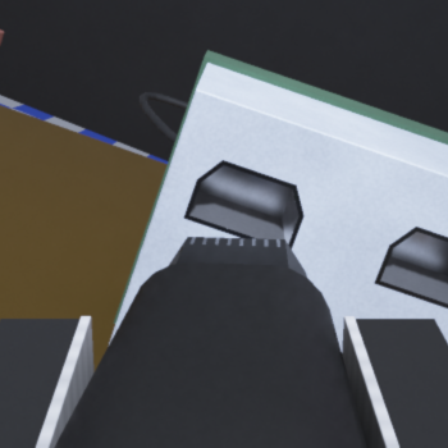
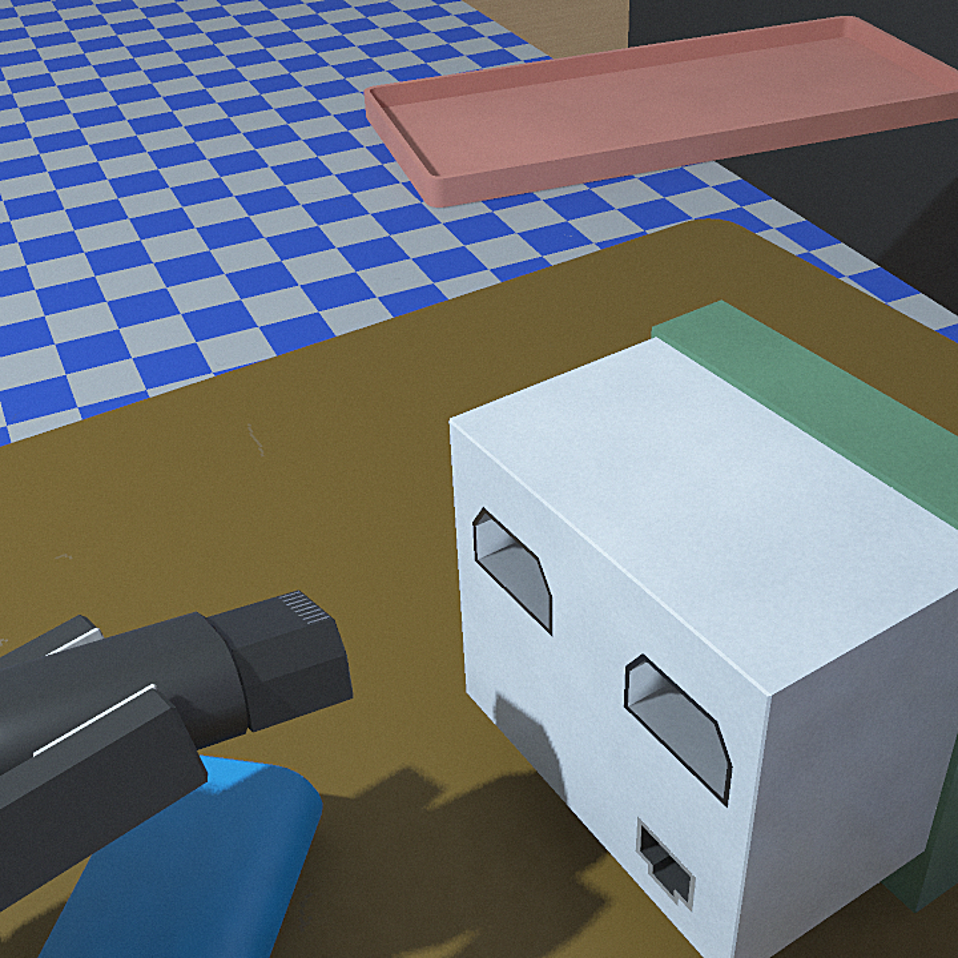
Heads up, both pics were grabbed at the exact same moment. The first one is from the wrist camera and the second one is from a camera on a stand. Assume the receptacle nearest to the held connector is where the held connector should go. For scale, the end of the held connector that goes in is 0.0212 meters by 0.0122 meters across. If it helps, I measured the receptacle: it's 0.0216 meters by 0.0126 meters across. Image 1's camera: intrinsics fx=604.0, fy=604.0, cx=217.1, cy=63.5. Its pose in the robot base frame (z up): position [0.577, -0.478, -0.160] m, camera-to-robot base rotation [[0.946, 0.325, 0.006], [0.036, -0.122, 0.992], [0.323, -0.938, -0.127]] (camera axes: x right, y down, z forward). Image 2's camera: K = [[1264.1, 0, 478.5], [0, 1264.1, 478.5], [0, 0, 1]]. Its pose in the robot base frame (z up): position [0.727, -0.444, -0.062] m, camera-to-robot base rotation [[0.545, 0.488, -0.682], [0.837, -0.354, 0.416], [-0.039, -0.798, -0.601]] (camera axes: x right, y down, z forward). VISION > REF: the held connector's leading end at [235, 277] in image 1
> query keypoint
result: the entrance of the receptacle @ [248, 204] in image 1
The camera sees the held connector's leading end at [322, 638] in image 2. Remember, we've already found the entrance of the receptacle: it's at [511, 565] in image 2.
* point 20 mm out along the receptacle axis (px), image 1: [249, 244]
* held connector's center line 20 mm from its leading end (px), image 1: [228, 338]
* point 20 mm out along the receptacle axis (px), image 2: [408, 612]
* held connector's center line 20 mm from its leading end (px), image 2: [200, 677]
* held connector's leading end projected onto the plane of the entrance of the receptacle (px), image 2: [502, 556]
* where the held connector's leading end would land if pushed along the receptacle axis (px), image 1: [236, 200]
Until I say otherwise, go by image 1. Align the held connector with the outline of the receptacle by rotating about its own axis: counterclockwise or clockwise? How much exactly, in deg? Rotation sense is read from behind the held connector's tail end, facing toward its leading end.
19 degrees clockwise
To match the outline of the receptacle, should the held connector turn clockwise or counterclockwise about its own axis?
clockwise
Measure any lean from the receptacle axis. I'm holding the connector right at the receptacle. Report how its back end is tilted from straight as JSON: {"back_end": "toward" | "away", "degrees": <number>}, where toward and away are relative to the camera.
{"back_end": "toward", "degrees": 7}
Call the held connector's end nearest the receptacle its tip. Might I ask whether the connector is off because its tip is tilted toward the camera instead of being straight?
No
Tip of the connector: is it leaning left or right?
Right.
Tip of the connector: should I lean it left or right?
Left.
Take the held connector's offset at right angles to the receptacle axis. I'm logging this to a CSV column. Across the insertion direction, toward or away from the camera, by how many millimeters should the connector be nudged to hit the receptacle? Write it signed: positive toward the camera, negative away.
-1.0
